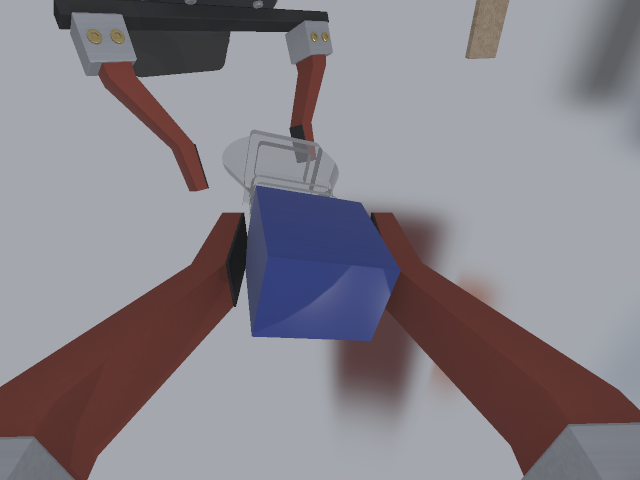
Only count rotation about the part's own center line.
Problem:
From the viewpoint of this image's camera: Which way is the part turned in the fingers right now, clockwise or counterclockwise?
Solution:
Clockwise
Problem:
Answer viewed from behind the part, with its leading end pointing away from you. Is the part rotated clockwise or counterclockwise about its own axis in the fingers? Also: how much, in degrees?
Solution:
13° clockwise
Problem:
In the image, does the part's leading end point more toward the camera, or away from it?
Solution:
Away
